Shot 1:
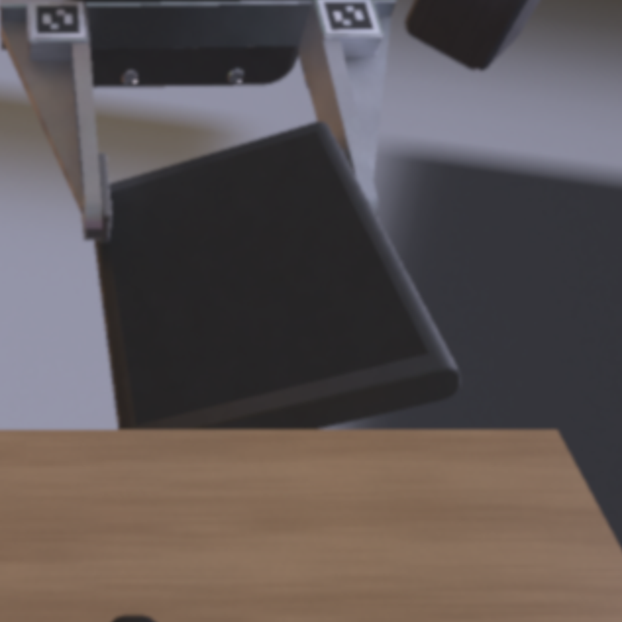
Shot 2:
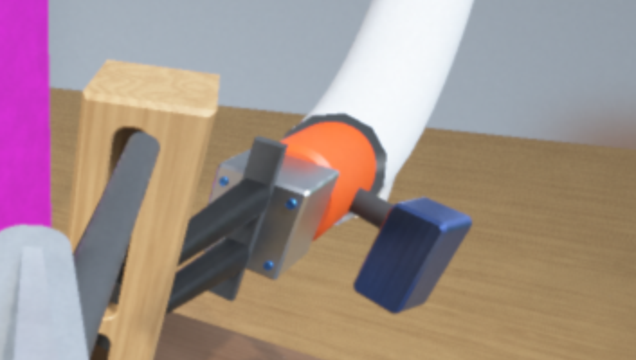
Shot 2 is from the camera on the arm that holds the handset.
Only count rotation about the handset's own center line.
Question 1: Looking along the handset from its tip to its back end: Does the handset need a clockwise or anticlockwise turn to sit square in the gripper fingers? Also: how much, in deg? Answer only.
clockwise, 18°
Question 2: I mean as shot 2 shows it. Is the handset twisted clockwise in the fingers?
yes
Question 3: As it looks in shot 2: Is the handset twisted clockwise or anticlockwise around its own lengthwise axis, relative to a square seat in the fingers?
clockwise
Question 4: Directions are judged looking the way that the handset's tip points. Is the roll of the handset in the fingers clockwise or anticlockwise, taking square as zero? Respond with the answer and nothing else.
clockwise
